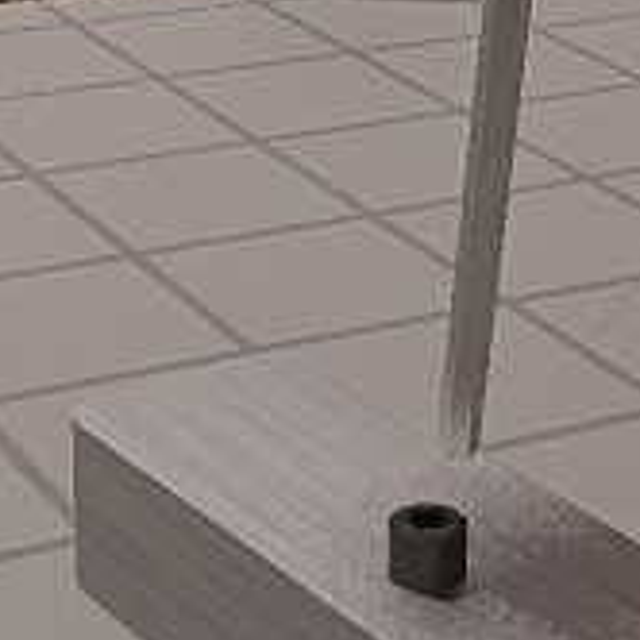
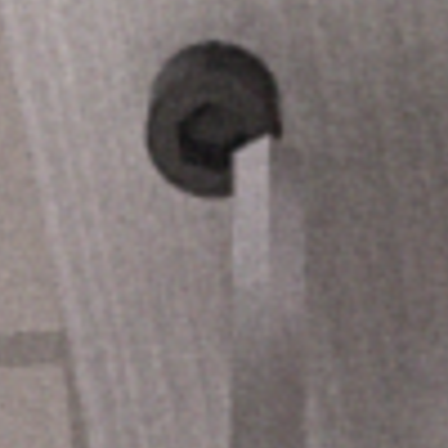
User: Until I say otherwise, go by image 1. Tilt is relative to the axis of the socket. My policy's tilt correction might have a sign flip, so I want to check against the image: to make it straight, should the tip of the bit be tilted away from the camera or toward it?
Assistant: The tip should be tilted toward the camera.
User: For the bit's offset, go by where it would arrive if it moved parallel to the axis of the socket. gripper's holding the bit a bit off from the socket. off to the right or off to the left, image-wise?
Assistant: to the right
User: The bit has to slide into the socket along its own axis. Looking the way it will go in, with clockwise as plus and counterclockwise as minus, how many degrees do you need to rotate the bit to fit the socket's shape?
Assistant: -9°
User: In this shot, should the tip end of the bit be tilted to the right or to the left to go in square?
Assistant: It should be tilted to the right.
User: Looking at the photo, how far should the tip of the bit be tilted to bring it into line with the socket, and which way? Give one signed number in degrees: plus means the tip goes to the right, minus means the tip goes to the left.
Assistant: 4°
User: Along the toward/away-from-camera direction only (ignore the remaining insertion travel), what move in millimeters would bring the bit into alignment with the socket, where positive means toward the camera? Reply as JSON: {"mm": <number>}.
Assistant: {"mm": 2.3}
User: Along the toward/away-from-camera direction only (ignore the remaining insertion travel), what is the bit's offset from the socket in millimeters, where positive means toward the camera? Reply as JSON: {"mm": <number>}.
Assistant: {"mm": -2.3}
